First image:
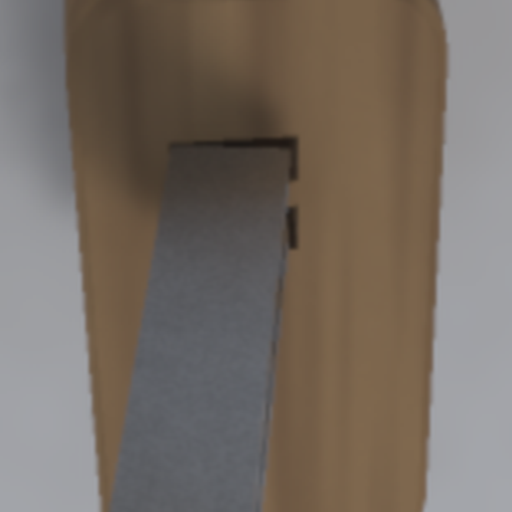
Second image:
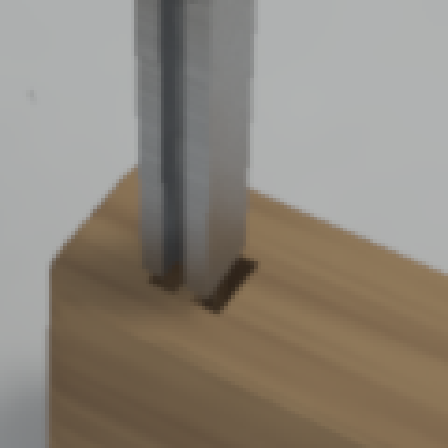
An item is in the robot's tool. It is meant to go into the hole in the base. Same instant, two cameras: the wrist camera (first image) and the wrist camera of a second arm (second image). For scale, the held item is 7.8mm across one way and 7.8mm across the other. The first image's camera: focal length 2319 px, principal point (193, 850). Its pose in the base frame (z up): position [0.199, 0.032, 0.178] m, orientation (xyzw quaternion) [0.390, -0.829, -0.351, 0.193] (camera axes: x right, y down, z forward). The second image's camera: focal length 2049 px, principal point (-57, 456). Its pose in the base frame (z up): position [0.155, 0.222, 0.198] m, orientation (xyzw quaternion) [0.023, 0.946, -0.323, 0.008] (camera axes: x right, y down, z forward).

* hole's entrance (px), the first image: (234, 196)
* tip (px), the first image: (231, 196)
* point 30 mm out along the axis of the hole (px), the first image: (265, 475)
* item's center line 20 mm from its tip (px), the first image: (207, 377)
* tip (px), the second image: (193, 259)
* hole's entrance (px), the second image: (203, 272)
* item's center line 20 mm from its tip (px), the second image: (194, 132)
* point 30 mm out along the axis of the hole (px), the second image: (226, 50)
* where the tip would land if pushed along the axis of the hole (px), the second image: (192, 270)
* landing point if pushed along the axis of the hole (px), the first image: (229, 182)
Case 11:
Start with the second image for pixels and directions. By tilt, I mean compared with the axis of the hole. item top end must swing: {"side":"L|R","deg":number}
{"side":"R","deg":3}
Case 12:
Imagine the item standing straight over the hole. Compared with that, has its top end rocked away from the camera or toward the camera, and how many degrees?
Toward the camera, 7 degrees.
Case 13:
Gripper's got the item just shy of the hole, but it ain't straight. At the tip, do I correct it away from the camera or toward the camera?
Toward
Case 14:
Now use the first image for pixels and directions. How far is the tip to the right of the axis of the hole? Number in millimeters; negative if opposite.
0
